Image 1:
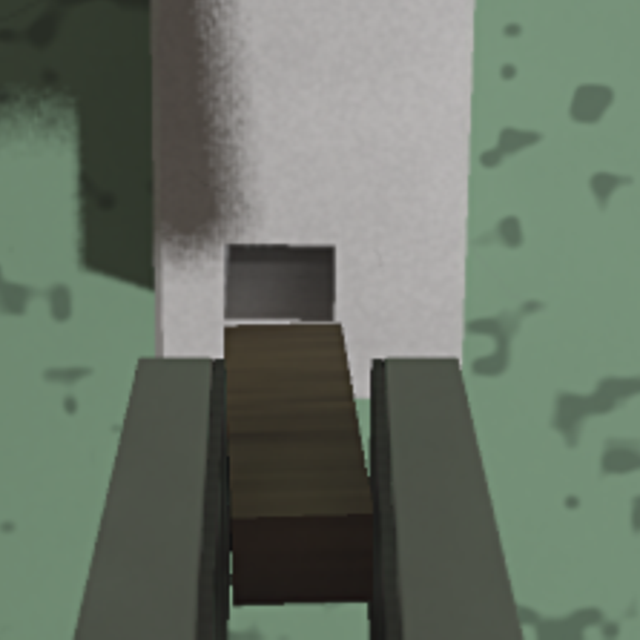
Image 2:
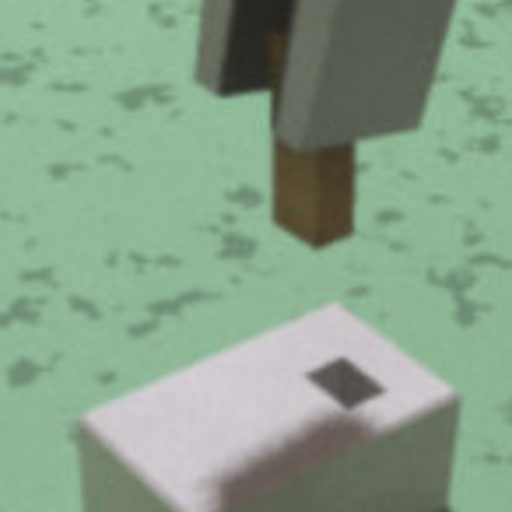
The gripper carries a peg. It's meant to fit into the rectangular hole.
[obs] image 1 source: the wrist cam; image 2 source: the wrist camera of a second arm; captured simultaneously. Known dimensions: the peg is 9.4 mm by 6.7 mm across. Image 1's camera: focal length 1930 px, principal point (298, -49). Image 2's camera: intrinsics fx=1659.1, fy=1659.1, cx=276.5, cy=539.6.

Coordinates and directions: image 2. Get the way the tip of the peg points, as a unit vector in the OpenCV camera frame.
[0.01, 0.76, 0.66]

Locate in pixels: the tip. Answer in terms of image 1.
(282, 361)

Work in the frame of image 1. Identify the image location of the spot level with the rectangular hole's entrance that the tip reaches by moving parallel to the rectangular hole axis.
(284, 211)

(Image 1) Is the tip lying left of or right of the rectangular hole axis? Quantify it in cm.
Right, 0.04 cm

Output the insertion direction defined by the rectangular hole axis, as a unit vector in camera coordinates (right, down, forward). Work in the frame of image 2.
[-0.02, 0.73, 0.69]

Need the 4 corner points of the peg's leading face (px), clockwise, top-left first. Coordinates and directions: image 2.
(272, 223), (310, 207), (354, 234), (316, 251)

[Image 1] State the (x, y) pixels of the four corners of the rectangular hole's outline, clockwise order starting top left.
(223, 244), (335, 245), (334, 320), (223, 320)

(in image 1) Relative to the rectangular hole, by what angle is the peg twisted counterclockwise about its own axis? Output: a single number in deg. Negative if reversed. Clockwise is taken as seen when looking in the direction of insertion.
0

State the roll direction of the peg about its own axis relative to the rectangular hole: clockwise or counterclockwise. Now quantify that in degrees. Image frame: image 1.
0°

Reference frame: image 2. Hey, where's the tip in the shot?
(313, 228)

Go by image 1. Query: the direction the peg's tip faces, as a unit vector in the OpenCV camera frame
[-0.06, -0.27, 0.96]

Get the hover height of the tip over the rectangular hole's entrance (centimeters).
2.96 cm

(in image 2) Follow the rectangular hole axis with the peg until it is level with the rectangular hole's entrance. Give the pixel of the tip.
(305, 399)

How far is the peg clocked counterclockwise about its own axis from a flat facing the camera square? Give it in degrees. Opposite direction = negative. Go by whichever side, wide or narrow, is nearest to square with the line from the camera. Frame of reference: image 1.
-5

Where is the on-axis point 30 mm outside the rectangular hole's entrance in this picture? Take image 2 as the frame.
(356, 210)

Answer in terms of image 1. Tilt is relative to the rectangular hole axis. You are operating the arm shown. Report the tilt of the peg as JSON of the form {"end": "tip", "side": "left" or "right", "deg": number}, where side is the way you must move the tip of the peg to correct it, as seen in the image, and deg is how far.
{"end": "tip", "side": "right", "deg": 3}

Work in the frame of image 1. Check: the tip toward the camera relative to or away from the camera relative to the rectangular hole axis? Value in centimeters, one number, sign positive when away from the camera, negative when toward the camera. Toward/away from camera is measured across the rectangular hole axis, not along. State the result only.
-0.73

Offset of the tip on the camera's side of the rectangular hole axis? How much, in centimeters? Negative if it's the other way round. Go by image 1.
0.73

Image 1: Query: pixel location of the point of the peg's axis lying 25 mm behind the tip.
(300, 538)

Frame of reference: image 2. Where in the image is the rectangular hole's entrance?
(345, 382)

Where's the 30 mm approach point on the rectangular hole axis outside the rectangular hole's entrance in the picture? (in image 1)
(276, 446)

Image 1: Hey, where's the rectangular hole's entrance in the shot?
(279, 282)

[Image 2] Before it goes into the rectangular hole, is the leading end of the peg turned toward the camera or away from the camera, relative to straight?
toward

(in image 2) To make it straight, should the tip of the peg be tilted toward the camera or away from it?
The tip should be tilted 2° away from the camera.

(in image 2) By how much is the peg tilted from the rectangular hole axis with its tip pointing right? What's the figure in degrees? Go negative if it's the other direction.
2
